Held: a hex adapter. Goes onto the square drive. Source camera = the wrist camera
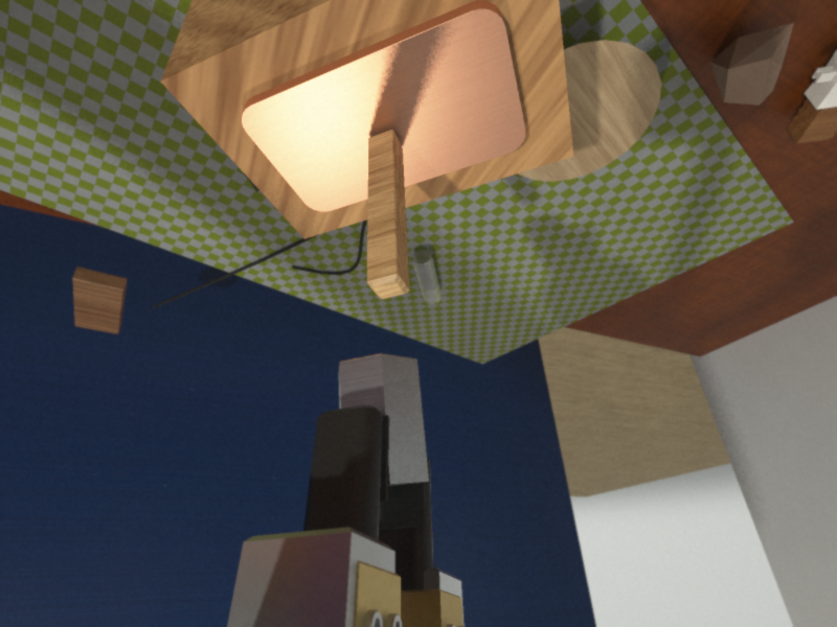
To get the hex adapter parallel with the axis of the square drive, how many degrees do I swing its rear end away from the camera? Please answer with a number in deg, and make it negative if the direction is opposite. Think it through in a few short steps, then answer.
Leading end at (376, 365)
10 mm back along its center line: (379, 404)
If it were straight, that would be at (376, 402)
The difference has a component of 2.2 px further from the camera
At about 1.37 px/mm, that's 2.2 / 1.37 = 1.6 mm
Its rear end leans asin(1.6 / 10) = 9° that way, so its leading end points nearer to the camera
Answer: -9
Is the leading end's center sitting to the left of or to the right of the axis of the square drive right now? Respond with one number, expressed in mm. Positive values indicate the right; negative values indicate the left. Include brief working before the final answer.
Leading end at (376, 365), square drive at (388, 290)
Gap along the axis ≈ 22.6 mm
Pushed straight on, it lands at (376, 293)
Its miss has a component of 12.2 px to the left
Scale that way ≈ 3.52 px/mm
Offset = 12.2 / 3.52 = 3.5 mm
Answer: -3.5
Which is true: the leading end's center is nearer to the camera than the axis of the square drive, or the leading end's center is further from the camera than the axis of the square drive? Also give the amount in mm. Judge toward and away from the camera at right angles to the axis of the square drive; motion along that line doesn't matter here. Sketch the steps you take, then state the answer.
Leading end at (376, 365), square drive at (388, 290)
Gap along the axis ≈ 22.6 mm
Pushed straight on, it lands at (376, 293)
Its miss has a component of 3.0 px further from the camera
Scale that way ≈ 1.95 px/mm
Offset = 3.0 / 1.95 = 1.5 mm
Answer: Further, 1.5 mm
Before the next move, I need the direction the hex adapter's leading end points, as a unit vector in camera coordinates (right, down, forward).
[-0.08, -0.93, 0.35]
